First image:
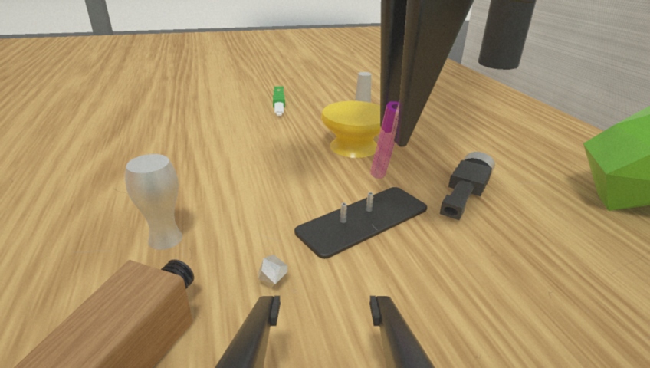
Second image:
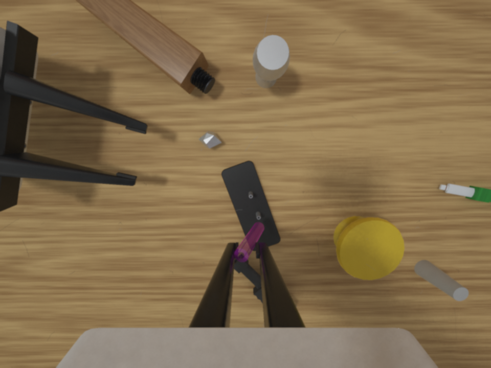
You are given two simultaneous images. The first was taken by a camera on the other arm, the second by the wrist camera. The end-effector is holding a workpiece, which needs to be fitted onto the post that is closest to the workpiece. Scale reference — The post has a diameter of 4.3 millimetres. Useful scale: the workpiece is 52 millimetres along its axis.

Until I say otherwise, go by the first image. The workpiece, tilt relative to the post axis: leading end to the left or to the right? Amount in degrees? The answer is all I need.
6.5 deg left
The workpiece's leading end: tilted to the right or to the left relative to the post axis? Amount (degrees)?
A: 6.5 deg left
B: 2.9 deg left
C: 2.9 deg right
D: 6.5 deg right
A
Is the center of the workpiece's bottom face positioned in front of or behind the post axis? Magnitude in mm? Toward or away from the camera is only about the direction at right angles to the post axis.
0.9 mm behind
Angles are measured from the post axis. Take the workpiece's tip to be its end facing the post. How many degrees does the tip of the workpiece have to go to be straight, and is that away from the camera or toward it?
14.8°, toward the camera
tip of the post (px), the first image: [370, 193]
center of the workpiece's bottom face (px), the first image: [377, 173]
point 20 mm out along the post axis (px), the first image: [373, 166]
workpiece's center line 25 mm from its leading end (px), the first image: [385, 143]
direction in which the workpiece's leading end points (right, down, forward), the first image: [-0.09, 0.68, 0.73]
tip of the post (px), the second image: [258, 217]
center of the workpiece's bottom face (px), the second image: [258, 227]
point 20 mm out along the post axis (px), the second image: [260, 225]
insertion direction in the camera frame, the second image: [0.00, -0.17, 0.98]
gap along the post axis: 14.8 mm
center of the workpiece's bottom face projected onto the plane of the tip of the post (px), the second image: [258, 221]
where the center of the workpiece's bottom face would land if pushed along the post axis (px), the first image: [375, 193]
